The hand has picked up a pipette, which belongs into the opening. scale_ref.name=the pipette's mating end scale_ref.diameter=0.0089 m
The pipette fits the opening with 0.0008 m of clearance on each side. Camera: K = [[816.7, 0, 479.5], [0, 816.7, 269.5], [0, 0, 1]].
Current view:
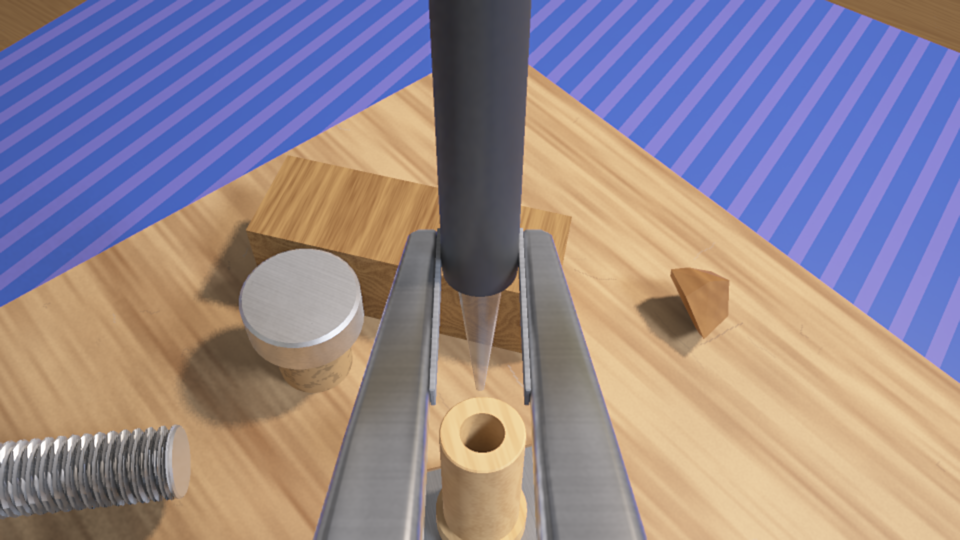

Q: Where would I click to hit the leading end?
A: (479, 387)

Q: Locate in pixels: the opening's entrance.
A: (482, 432)

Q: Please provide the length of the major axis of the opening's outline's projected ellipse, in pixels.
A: 46 px

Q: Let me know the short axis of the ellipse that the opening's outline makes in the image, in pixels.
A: 40 px

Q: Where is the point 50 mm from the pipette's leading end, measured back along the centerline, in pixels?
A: (479, 219)

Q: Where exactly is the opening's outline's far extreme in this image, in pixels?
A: (482, 413)

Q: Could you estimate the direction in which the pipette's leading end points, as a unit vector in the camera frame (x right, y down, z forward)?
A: [0.00, 0.67, 0.74]

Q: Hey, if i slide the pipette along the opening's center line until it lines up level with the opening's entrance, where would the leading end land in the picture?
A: (479, 432)

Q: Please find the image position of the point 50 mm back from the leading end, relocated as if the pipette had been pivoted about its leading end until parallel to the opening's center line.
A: (481, 219)
